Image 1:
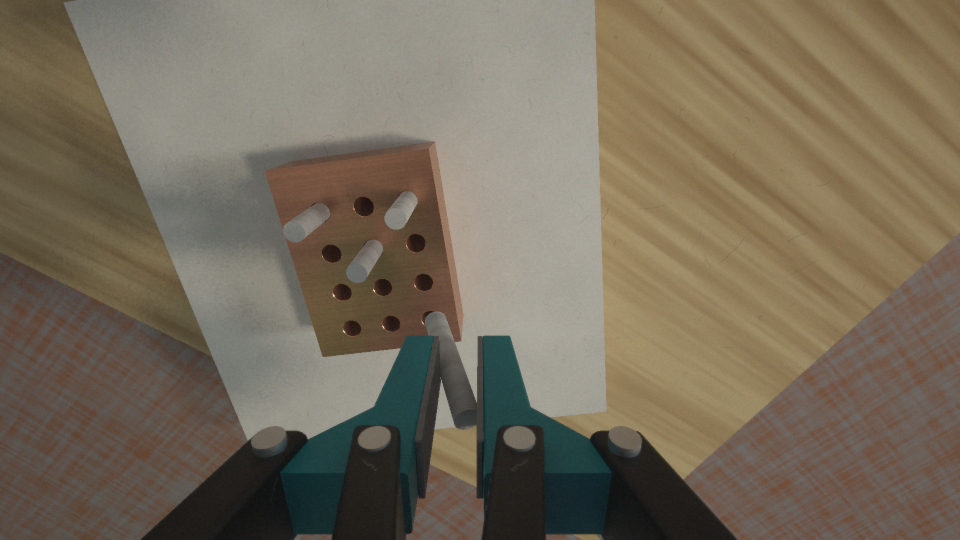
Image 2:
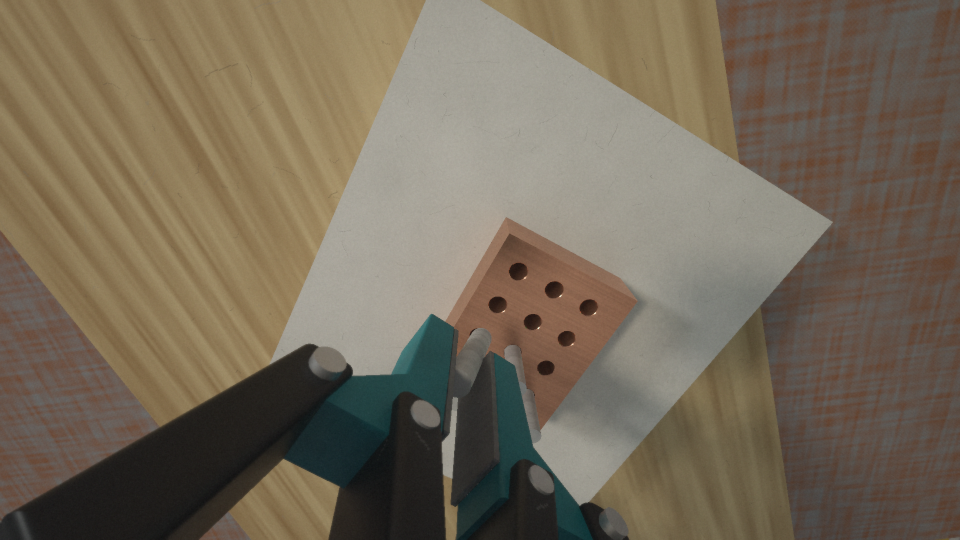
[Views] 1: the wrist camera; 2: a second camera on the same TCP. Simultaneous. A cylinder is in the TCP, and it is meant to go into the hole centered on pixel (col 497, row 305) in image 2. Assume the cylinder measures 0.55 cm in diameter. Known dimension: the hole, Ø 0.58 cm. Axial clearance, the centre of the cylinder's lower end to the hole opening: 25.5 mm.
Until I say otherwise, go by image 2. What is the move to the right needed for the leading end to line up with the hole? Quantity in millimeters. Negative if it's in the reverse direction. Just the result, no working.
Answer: 5
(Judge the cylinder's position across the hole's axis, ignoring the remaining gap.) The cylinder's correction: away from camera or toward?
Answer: Away from the camera.
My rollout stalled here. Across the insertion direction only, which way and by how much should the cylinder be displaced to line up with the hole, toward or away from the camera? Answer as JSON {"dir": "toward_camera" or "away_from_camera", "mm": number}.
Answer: {"dir": "away_from_camera", "mm": 3}
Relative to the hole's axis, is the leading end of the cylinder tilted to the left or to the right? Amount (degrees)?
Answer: 7° right
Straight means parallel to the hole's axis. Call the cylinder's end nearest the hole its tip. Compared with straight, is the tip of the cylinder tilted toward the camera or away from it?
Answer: The tip is tilted 16° away from the camera.
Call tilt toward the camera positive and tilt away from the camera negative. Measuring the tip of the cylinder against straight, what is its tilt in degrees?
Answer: -16°
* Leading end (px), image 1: (435, 320)
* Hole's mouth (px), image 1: (423, 282)
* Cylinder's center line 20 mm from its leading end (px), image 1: (452, 373)
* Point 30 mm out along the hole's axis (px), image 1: (409, 331)
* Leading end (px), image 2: (481, 338)
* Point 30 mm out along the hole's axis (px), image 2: (502, 357)
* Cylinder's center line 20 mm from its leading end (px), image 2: (468, 361)
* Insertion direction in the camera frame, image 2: [0.00, -0.37, 0.93]
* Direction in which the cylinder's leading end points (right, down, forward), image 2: [0.14, -0.10, 0.98]
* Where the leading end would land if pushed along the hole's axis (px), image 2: (481, 296)
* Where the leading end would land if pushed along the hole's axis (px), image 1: (443, 280)
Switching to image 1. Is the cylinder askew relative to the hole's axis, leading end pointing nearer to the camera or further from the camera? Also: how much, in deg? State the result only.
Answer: 4° nearer
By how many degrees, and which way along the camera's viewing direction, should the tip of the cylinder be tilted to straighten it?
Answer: 4° away from the camera
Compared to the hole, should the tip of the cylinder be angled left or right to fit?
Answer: Right.
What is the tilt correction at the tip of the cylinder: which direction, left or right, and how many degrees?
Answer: Right, 17°
